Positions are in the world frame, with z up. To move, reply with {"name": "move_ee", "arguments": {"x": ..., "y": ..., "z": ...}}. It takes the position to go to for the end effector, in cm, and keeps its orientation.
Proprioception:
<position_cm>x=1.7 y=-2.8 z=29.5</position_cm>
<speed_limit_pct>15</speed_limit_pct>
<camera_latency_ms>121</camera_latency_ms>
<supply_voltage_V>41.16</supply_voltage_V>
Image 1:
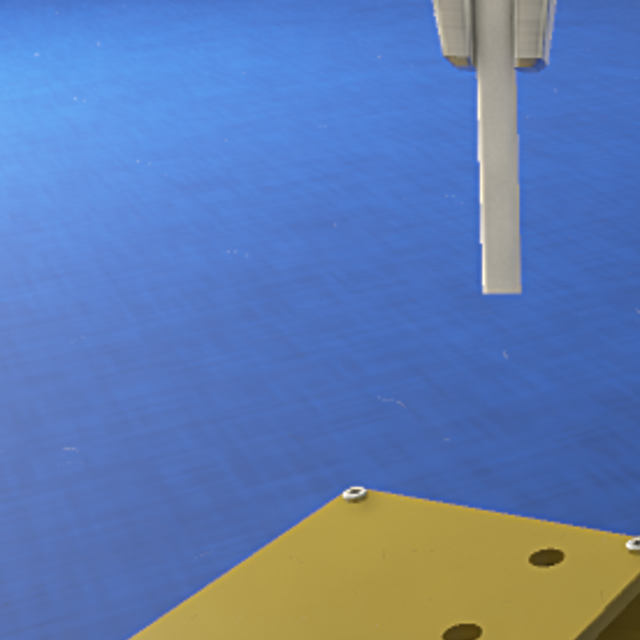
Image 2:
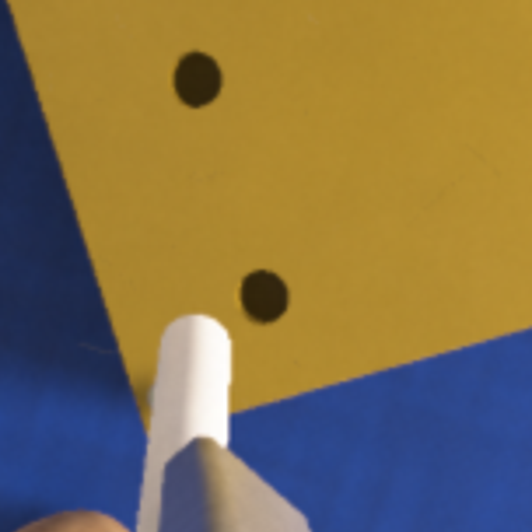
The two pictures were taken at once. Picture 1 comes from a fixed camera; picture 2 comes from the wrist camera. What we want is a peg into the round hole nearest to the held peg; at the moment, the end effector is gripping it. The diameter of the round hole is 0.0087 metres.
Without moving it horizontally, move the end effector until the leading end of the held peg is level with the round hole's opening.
{"name": "move_ee", "arguments": {"x": 1.7, "y": -2.8, "z": 22.8}}
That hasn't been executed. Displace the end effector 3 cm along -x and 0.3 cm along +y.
{"name": "move_ee", "arguments": {"x": -1.3, "y": -2.5, "z": 29.5}}
